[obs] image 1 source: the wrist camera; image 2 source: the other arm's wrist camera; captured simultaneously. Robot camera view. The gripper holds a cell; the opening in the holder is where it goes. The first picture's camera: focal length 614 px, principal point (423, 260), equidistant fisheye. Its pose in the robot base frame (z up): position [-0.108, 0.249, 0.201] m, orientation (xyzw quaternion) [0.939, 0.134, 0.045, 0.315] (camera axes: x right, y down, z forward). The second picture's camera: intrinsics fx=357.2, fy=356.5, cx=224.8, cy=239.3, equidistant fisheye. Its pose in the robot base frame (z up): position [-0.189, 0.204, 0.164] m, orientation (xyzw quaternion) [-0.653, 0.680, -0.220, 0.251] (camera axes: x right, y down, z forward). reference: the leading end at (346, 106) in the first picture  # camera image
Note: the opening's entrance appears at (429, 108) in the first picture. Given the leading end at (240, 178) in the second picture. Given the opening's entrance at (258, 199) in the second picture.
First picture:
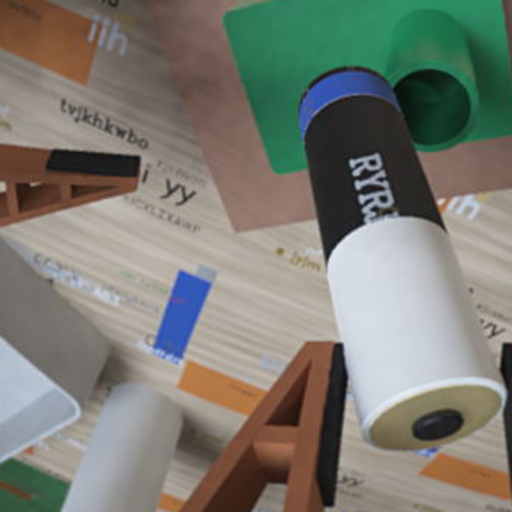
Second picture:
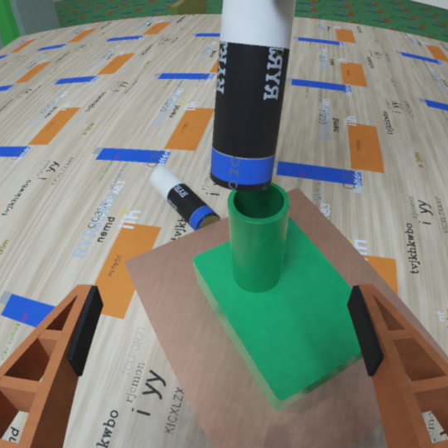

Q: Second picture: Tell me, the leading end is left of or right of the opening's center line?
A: Left
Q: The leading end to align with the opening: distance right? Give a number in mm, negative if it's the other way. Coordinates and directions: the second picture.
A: 6.1
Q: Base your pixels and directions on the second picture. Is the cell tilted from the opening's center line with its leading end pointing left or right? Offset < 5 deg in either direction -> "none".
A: Left
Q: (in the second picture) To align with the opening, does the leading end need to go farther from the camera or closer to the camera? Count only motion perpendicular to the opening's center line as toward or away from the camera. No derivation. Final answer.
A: Farther
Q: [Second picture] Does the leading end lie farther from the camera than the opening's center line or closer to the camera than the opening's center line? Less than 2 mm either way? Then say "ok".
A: Closer
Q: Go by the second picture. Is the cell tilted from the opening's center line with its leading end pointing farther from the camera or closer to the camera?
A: Closer
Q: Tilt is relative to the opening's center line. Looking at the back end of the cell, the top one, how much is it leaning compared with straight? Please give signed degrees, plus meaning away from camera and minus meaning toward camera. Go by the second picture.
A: +18°
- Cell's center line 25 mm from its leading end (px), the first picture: (371, 194)
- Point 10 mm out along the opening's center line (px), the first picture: (429, 125)
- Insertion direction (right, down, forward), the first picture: [0.00, -0.60, 0.80]
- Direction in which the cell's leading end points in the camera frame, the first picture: [-0.25, -0.74, 0.62]
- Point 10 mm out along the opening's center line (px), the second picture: (259, 180)
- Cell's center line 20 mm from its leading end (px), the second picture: (247, 113)
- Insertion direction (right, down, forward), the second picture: [0.05, 0.63, 0.78]
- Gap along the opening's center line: 27.6 mm
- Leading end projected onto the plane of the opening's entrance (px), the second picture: (242, 237)
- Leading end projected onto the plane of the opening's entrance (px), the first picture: (360, 60)
